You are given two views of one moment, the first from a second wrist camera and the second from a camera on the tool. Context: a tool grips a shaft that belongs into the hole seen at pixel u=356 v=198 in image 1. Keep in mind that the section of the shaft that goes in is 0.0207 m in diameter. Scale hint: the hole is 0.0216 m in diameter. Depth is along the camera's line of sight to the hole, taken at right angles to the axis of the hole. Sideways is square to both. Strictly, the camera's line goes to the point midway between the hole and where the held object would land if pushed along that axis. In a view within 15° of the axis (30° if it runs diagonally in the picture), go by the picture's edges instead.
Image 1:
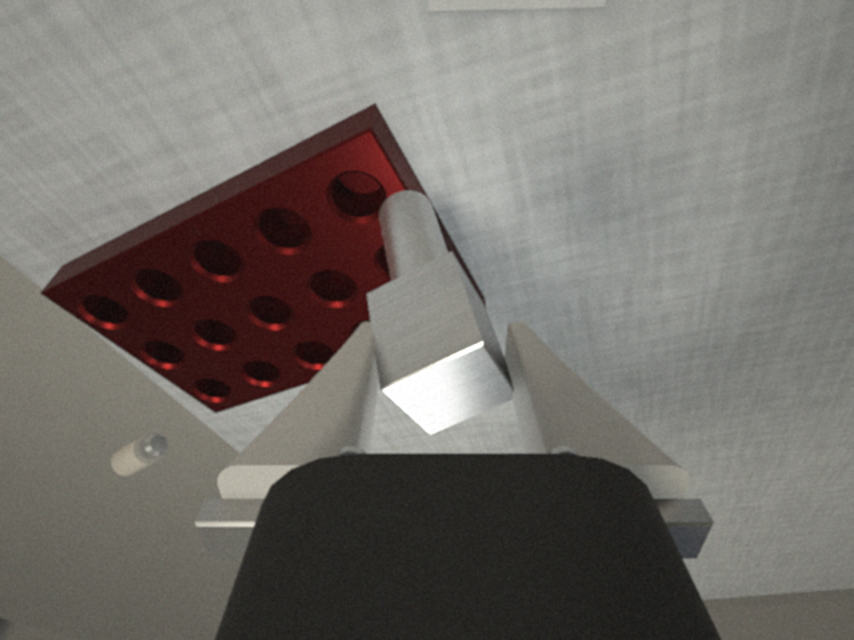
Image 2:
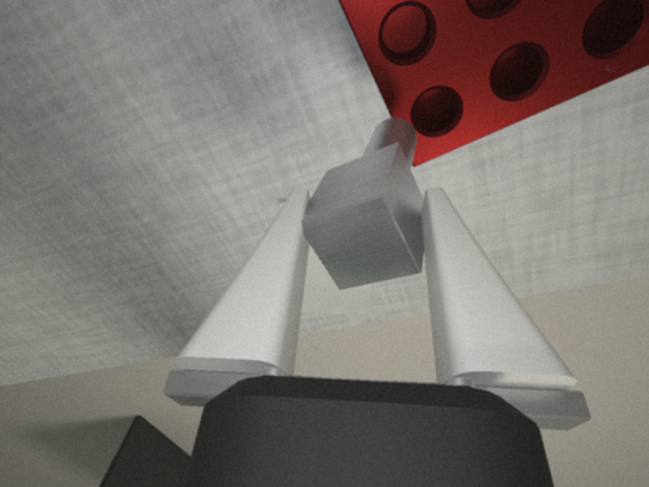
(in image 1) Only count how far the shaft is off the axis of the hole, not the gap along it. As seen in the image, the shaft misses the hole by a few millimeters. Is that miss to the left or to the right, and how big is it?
To the right, 20.3 mm
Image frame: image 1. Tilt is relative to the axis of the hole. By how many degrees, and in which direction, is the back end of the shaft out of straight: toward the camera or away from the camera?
2°, toward the camera
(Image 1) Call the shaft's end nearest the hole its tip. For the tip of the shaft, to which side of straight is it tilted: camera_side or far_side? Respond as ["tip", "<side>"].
["tip", "far_side"]
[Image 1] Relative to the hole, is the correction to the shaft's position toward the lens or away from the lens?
Away from the lens
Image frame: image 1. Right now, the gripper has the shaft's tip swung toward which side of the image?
Left
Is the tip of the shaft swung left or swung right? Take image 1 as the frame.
It's swung left.
